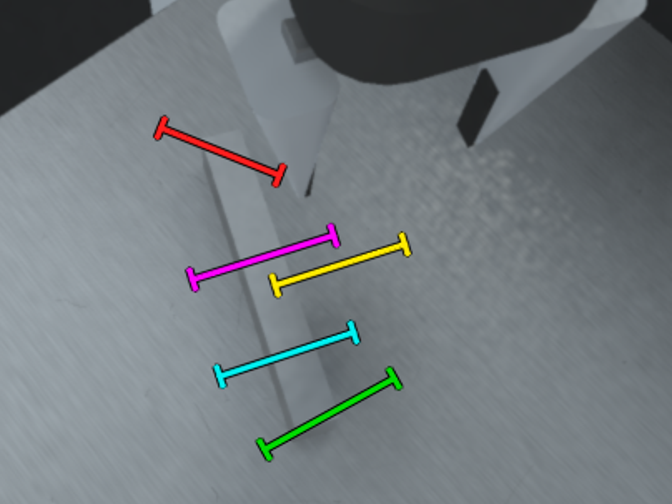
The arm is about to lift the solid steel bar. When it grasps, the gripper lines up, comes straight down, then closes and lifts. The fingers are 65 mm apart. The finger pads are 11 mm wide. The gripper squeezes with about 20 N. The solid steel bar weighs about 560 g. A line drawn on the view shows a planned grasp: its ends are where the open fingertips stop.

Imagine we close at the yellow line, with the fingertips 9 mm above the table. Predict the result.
A finger hits the solid steel bar on the way in.
